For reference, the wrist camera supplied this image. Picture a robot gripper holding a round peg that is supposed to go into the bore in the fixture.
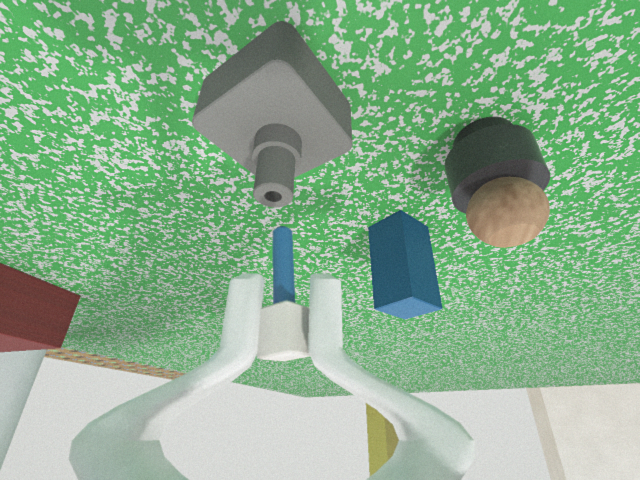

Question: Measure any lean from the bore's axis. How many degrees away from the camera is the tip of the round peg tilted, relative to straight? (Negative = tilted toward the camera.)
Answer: -3°
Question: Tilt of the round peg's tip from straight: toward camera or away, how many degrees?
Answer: Toward, 3°
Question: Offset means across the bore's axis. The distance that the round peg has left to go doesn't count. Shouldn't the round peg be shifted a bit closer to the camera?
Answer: No
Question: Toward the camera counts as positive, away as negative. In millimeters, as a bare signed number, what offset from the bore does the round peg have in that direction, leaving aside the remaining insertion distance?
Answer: 9.8
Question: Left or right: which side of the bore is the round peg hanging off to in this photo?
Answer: right
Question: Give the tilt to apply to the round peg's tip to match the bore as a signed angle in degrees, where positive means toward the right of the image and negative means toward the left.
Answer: +5°
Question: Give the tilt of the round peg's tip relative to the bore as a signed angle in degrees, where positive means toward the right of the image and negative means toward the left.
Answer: -5°
